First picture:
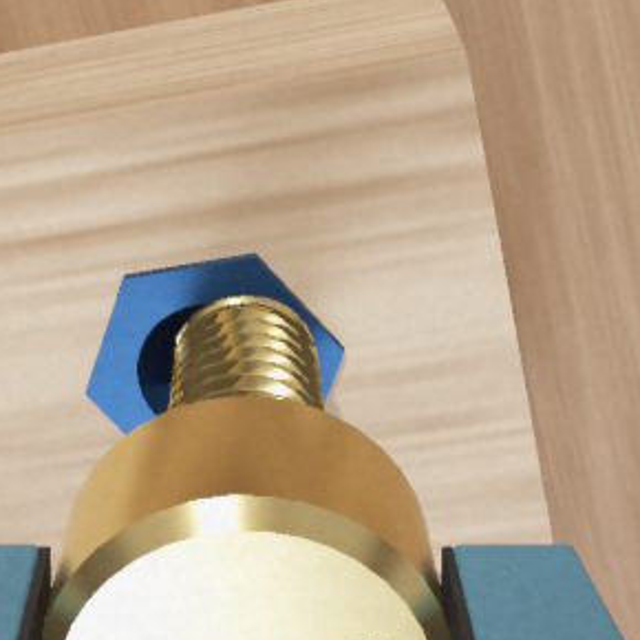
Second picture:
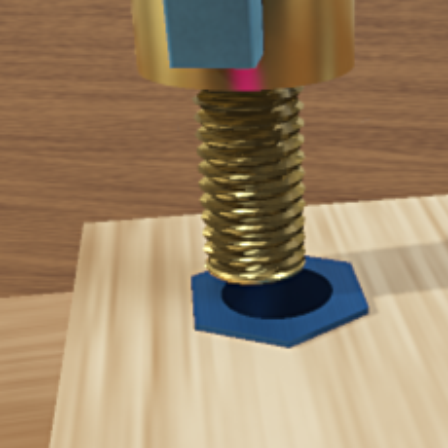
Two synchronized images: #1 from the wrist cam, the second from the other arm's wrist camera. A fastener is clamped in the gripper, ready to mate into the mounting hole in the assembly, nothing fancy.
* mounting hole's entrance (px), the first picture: (213,373)
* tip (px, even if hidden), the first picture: (246,357)

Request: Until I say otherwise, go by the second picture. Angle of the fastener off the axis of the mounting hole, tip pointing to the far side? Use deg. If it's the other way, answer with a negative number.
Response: -3
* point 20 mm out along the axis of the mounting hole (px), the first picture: (195,490)
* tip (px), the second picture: (255,264)
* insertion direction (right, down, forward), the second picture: [0.01, 0.88, 0.48]
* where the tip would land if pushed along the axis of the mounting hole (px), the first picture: (247,345)
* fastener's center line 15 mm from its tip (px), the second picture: (251,172)
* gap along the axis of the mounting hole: 2.5 mm
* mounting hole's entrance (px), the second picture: (277,291)

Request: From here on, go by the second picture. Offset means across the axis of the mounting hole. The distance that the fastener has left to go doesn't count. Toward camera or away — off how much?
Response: 4.3 mm away from the camera.

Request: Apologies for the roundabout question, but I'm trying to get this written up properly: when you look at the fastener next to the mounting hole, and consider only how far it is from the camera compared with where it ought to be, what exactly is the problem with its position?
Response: It's too far from the camera
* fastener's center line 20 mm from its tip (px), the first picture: (246,476)
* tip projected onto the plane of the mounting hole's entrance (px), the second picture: (256,279)
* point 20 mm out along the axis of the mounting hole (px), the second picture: (271,168)
